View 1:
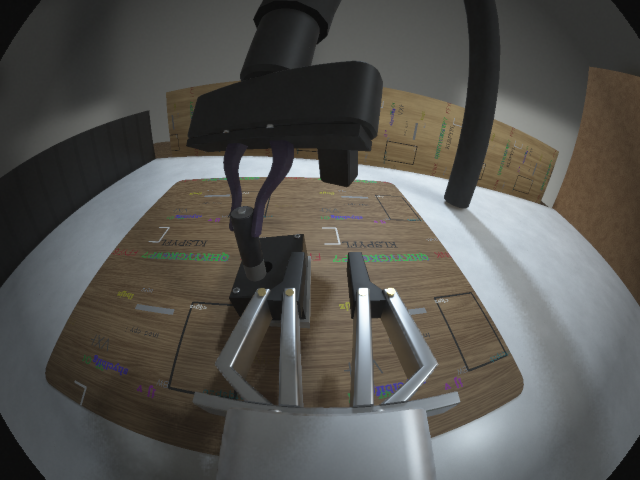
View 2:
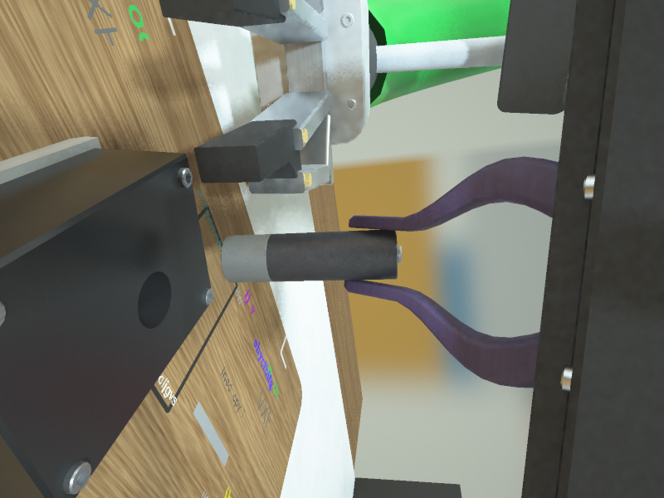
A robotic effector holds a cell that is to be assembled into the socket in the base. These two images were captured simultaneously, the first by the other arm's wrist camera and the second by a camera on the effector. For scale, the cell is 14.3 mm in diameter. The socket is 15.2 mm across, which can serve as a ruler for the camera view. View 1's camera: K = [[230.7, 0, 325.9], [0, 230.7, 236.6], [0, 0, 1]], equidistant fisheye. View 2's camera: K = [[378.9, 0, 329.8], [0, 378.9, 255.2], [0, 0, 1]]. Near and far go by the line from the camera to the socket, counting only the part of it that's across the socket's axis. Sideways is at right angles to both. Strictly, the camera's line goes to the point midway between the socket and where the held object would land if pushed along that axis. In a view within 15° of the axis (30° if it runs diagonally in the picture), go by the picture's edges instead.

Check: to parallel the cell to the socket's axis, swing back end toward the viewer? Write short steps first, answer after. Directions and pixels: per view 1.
If it were straight, the cell would be seen about 49° from end-on
It's seen about 45° from end-on
Its back end leans 49 - 45 = 4° toward the viewer, so its leading end points away from the viewer
Answer: no
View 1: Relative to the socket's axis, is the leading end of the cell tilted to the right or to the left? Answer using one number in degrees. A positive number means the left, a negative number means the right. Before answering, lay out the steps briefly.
Leading end at (256, 273)
50 mm back along its center line: (242, 212)
If it were straight, that would be at (234, 210)
The difference has a component of 7.4 px to the right
At about 1.74 px/mm, that's 7.4 / 1.74 = 4.3 mm
Its back end leans asin(4.3 / 50) = 5° that way, so its leading end points to the left
Answer: 5
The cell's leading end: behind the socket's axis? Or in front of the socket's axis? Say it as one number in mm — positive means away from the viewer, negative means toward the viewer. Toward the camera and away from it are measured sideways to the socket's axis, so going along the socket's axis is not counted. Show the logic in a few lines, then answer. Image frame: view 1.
View 1: leading end at (256, 273), socket at (263, 267)
View 2: leading end at (230, 259), socket at (155, 299)
Let g be the gap along the axis, d the offset away from view 1's camera, and s the offset to the right in view 1
s ≈ -6.6 mm
In view 1 it looks -2.5 mm out along the axis: 0.77 g + 0.64 d + 0.01 s = -2.5
In view 2 it looks 18.3 mm out along the axis: 0.86 g - 0.22 d - 0.47 s = 18.3
Solving: g = 12.8 mm, d = -19.2 mm
Answer: -19.2
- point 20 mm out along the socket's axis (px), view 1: (256, 247)
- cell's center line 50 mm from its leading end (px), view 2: (396, 254)
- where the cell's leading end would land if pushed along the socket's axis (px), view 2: (190, 255)
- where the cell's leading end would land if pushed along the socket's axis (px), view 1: (261, 286)
